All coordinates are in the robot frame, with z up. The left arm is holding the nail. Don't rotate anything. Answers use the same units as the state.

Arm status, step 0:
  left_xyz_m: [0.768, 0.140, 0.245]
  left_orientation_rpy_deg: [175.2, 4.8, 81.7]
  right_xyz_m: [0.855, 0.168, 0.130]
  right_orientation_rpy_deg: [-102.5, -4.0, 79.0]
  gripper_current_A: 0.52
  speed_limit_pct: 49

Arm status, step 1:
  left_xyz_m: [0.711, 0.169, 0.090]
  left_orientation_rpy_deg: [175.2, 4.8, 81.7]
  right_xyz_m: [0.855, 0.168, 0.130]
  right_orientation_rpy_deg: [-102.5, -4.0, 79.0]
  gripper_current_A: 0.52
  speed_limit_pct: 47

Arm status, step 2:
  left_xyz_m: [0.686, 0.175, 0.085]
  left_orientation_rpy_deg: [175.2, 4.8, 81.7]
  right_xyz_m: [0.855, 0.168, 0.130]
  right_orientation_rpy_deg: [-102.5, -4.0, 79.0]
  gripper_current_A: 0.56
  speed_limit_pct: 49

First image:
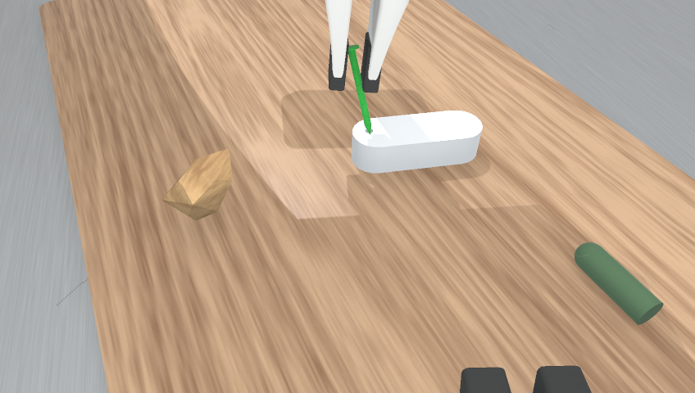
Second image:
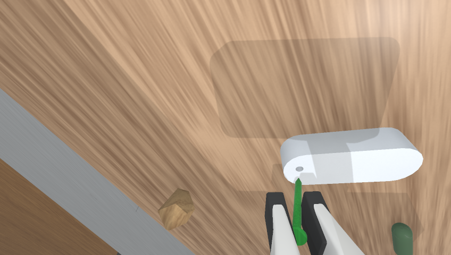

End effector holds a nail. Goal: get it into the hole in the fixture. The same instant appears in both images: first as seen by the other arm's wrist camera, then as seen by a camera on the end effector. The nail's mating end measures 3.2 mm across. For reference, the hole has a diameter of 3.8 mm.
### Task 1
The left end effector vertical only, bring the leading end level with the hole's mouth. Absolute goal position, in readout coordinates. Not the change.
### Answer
[0.686, 0.175, 0.083]
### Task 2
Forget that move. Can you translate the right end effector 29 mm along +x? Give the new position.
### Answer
[0.884, 0.168, 0.130]
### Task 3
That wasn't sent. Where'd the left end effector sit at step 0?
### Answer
[0.768, 0.140, 0.245]
